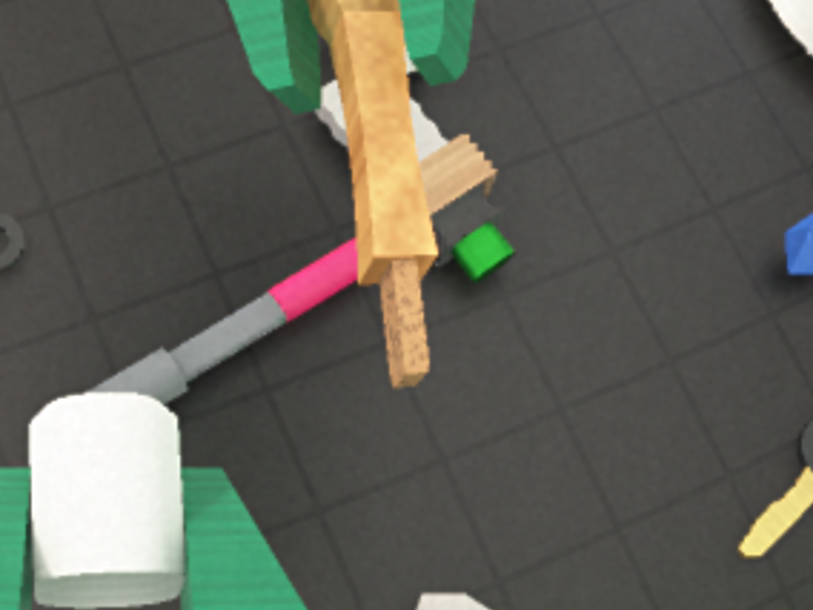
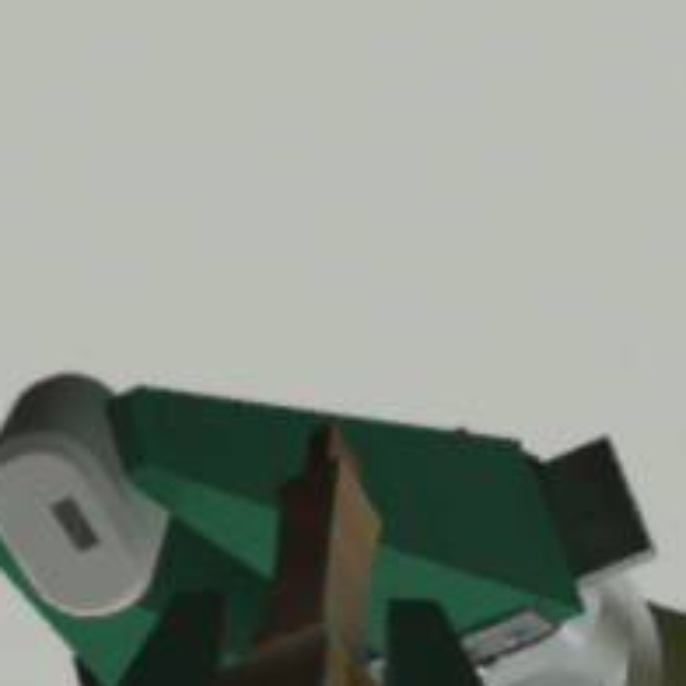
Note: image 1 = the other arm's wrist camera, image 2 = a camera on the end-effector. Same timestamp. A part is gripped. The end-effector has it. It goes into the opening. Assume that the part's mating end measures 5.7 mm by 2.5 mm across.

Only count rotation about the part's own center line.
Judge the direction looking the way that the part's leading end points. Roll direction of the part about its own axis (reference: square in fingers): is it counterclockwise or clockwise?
counterclockwise
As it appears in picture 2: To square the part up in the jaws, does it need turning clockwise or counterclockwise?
clockwise
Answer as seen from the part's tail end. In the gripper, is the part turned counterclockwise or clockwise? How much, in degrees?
30.1° counterclockwise
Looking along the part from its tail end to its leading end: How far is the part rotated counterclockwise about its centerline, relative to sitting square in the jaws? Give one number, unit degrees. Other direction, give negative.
30.1
